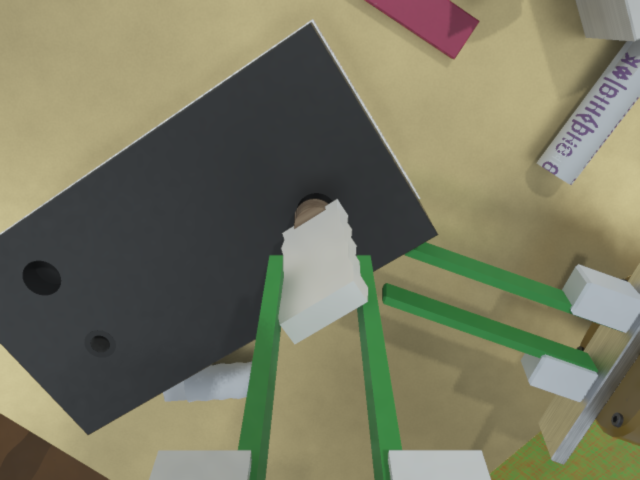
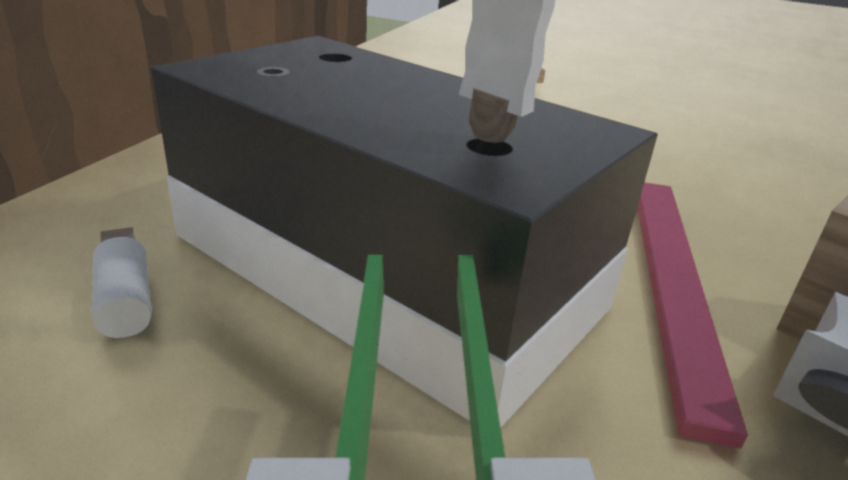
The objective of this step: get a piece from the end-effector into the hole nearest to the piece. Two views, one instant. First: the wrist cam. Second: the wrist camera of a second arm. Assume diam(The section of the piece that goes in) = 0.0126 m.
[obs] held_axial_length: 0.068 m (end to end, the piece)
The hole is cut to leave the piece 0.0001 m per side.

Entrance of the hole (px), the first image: [316, 212]
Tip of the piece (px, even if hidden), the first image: [314, 215]
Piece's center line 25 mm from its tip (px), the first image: [316, 242]
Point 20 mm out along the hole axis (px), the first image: [316, 233]
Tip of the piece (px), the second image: [490, 135]
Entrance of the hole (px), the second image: [489, 146]
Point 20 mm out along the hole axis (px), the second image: [499, 73]
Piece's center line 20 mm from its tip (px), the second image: [502, 61]
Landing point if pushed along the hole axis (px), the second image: [488, 145]
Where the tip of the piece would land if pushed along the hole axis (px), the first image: [314, 212]

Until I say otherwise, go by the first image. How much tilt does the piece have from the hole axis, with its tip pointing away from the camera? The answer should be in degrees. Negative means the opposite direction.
+1

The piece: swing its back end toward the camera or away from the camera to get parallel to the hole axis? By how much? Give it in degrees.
Away, 1°

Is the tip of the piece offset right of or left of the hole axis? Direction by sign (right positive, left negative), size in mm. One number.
-0.7

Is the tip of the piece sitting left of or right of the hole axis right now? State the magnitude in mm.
Left, 0.7 mm

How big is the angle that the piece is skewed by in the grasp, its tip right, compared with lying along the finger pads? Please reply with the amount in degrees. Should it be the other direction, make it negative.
-2

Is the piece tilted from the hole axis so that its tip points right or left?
Left

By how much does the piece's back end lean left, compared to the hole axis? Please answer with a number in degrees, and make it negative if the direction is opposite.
-2

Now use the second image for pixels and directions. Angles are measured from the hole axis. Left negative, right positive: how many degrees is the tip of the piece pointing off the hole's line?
-2°

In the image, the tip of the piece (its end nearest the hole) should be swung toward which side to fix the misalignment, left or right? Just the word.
right
